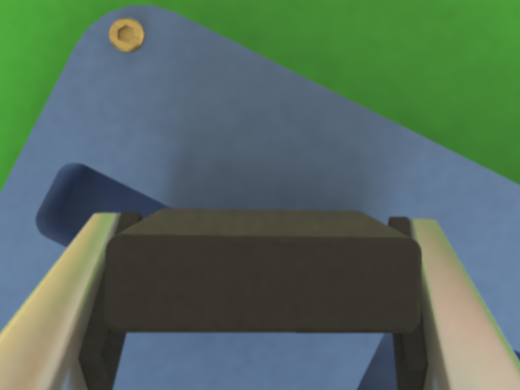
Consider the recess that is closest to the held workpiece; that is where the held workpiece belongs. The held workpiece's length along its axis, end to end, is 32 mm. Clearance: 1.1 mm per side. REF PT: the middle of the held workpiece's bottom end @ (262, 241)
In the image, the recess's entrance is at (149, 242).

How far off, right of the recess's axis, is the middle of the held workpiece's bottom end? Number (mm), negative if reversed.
14.5
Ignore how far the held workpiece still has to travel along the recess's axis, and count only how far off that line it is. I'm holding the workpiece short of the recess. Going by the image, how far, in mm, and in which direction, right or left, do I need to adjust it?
14.5 mm, left
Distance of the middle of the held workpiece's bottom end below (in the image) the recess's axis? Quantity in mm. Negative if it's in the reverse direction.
-0.3
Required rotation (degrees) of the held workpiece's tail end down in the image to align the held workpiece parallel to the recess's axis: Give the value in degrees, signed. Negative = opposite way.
-1
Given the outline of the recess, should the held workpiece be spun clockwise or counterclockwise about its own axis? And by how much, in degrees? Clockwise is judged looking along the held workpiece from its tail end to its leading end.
Clockwise, 25°
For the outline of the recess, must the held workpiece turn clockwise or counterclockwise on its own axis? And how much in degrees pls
Clockwise, 25°
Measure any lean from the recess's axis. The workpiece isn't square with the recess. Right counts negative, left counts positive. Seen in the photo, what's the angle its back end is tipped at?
-2°
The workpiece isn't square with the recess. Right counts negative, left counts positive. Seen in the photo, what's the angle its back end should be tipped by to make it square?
2°
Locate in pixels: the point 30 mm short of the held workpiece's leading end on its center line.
(265, 281)
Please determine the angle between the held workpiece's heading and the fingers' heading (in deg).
40°
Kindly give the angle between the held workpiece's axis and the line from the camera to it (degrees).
7°
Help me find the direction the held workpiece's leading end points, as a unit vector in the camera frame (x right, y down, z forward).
[-0.07, 0.00, 1.00]
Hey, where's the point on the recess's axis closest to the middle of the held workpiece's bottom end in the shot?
(147, 244)
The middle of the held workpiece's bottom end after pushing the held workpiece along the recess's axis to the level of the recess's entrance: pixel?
(262, 240)
